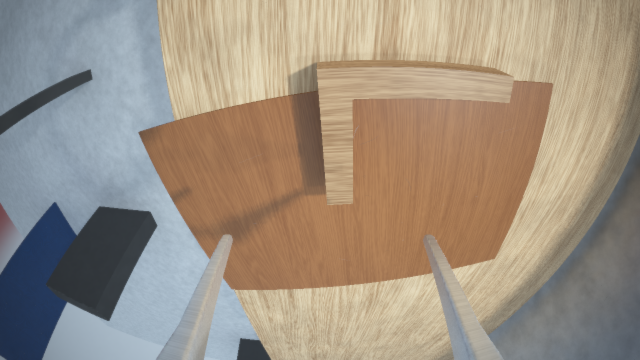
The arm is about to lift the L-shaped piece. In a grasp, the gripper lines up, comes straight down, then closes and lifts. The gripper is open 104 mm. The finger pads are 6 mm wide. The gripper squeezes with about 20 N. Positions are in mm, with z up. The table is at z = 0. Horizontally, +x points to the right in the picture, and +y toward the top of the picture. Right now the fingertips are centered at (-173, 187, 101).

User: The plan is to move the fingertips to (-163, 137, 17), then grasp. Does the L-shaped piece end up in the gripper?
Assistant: No.

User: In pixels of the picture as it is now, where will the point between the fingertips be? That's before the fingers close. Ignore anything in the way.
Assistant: (336, 205)

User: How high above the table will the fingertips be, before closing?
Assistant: 17 mm

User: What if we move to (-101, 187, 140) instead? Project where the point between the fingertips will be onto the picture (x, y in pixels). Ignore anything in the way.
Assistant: (479, 293)

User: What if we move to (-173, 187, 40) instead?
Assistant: (327, 174)

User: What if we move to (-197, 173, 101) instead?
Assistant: (285, 255)

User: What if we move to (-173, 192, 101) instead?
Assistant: (329, 233)

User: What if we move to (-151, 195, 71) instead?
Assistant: (364, 192)

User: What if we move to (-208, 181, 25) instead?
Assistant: (280, 168)

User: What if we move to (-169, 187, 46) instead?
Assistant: (332, 179)

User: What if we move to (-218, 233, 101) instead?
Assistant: (224, 164)
